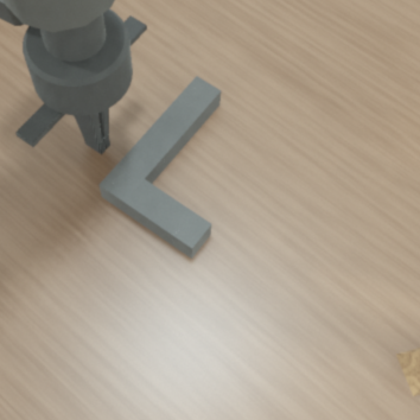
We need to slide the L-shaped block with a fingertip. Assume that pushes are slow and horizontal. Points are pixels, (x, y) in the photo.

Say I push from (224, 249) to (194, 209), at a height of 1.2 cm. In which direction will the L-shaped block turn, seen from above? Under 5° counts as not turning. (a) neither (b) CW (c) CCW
a
